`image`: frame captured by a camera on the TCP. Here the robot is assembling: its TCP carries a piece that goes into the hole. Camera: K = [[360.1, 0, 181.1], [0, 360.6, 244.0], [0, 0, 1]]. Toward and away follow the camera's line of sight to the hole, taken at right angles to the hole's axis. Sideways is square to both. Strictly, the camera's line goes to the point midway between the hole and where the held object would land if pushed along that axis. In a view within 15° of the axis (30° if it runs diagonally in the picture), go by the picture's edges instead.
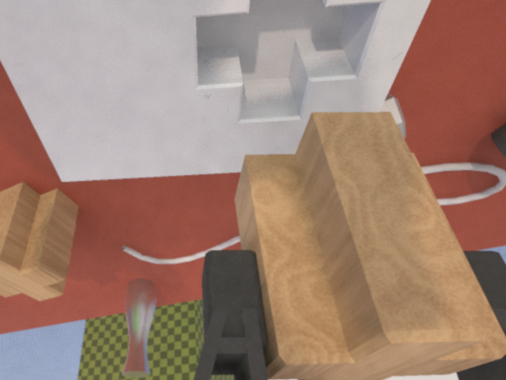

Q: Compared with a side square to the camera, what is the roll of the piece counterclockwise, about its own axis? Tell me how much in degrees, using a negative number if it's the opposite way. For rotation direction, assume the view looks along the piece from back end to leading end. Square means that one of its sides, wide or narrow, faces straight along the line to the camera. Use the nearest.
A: -29
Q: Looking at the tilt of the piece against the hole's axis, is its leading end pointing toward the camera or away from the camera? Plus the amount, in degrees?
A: Toward, 2°
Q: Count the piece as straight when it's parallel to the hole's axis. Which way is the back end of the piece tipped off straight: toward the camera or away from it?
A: The back end is tipped away from the camera.
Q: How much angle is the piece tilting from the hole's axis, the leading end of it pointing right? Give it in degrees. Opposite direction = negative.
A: 0
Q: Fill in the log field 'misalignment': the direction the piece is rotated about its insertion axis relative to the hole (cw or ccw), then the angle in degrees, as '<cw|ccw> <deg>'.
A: cw 5
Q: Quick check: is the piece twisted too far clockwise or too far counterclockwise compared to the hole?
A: clockwise
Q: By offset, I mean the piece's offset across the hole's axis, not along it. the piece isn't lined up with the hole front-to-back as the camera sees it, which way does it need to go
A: forward, toward the camera
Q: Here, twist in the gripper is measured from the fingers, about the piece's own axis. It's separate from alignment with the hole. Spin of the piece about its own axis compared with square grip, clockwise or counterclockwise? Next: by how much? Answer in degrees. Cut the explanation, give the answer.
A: 0°
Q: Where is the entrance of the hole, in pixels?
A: (281, 49)
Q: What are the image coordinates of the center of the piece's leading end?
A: (316, 173)
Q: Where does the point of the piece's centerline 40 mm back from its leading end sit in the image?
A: (369, 350)
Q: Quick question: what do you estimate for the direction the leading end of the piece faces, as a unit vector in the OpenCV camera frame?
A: [-0.03, -0.86, 0.51]
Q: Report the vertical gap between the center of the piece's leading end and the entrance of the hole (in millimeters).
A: 18.8 mm
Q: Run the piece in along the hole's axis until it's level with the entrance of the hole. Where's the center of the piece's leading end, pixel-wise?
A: (301, 119)
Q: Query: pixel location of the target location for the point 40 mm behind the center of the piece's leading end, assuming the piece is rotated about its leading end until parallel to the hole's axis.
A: (366, 348)
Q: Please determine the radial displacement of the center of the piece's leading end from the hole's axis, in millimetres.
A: 20.4 mm
